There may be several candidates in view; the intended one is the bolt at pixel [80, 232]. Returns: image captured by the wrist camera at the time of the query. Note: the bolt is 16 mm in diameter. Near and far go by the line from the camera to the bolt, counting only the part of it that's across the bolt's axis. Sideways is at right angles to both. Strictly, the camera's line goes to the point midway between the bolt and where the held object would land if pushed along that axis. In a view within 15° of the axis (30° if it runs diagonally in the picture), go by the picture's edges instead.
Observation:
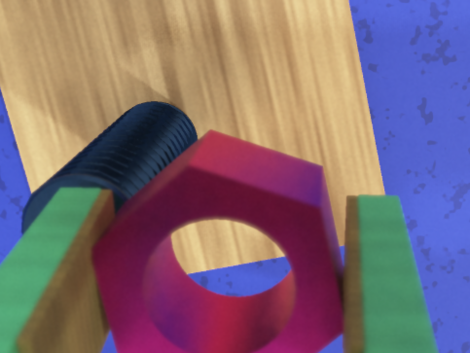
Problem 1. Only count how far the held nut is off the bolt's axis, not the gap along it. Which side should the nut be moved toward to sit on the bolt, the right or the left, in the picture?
left
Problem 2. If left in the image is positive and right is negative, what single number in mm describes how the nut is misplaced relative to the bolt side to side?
-17.7 mm
